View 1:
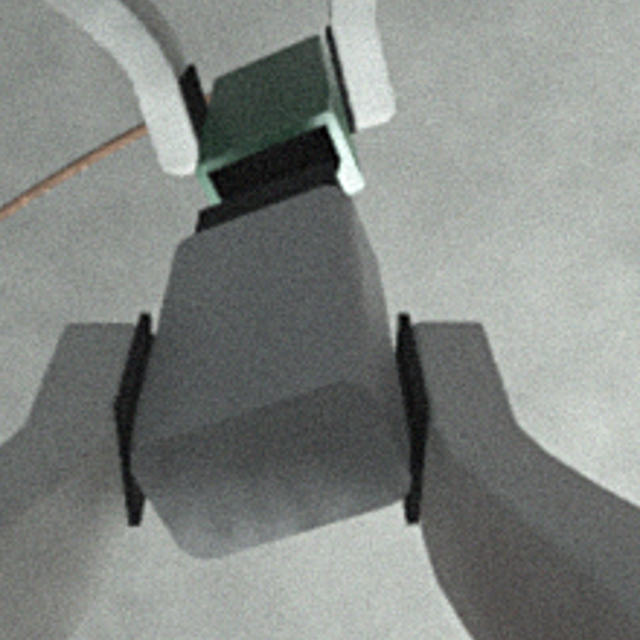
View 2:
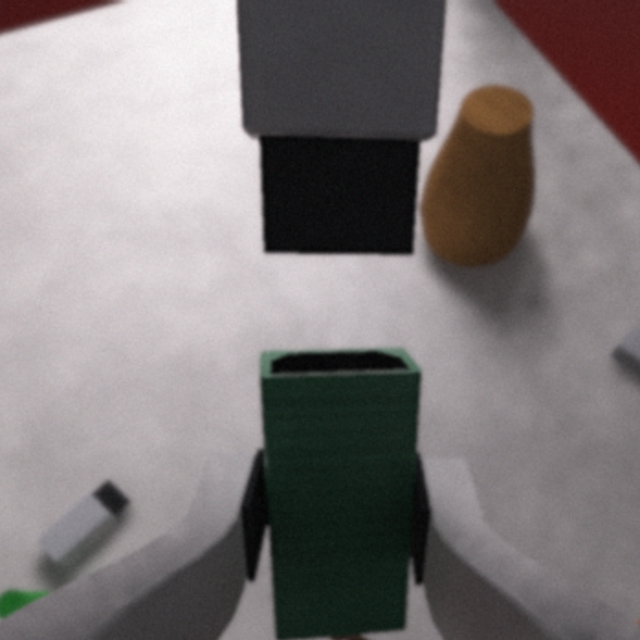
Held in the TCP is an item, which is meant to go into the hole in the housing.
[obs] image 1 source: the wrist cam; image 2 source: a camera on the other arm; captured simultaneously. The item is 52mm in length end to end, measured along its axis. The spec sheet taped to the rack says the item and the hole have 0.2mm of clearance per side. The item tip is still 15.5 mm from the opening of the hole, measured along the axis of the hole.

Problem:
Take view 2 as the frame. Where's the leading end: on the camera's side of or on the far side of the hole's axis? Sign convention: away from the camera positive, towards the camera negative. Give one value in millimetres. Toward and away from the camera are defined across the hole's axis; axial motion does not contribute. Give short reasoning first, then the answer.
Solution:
View 2: leading end at (336,250), hole at (337,361)
View 1: leading end at (278,216), hole at (279,178)
Let g be the gap along the axis, d the offset away from view 2's camera, and s the offset to the right in view 2
s ≈ -0.1 mm
In view 2 it looks 14.7 mm out along the axis: 0.96 g + 0.28 d = 14.7
In view 1 it looks 5.1 mm out along the axis: 0.38 g + 0.88 d + 0.27 s = 5.1
Solving: g = 15.6 mm, d = -0.9 mm
So: -0.9

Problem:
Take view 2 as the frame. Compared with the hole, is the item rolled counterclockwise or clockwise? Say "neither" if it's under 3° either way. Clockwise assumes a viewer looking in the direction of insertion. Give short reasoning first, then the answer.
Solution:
Across its leading end, its midline runs from (264,250) to (406,251)
Matched to the hole, that would run from (264,250) to (405,251)
So it's rolled about 1° clockwise
So: neither
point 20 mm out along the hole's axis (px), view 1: (279,236)
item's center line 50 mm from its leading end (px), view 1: (272,457)
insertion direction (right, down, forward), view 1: [-0.02, -0.49, 0.87]
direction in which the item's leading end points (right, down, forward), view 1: [-0.01, -0.50, 0.87]
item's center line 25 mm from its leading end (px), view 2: (338,26)
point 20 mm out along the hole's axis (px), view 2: (337,214)
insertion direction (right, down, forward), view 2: [-0.01, 0.91, 0.41]
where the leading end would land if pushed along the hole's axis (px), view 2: (336,362)
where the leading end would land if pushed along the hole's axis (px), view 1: (278,172)
